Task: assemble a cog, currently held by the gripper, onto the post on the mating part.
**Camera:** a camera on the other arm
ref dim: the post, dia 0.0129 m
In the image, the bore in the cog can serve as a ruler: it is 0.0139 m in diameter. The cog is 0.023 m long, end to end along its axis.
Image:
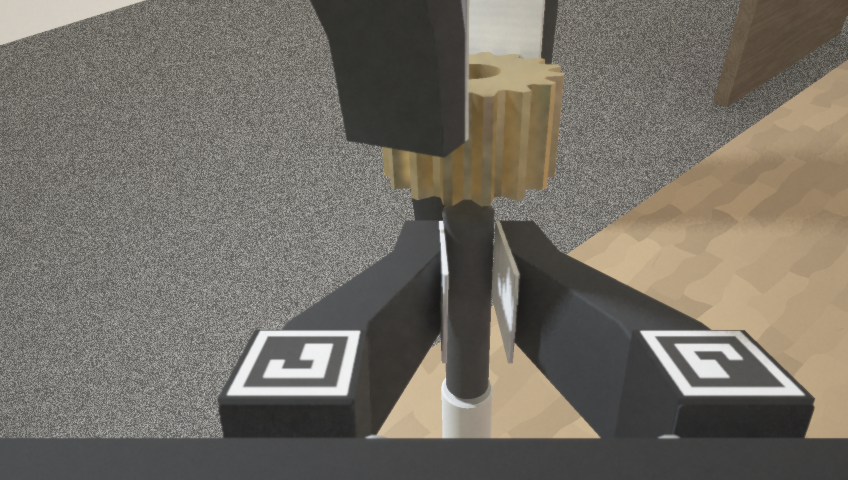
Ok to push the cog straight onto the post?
Yes. It's lined up and straight, so slide it straight on.
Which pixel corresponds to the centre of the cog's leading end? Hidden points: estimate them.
(468, 168)
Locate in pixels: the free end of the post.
(468, 205)
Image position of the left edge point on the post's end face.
(449, 205)
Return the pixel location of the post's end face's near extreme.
(468, 214)
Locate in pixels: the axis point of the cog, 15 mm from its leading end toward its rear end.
(468, 105)
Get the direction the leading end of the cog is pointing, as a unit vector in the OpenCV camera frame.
[0.03, 0.86, 0.51]
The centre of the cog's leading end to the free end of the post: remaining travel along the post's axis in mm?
9.8 mm
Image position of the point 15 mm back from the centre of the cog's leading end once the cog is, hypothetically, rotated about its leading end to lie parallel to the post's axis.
(468, 105)
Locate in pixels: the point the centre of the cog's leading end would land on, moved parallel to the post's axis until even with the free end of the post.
(468, 205)
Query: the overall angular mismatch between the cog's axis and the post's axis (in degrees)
0.0
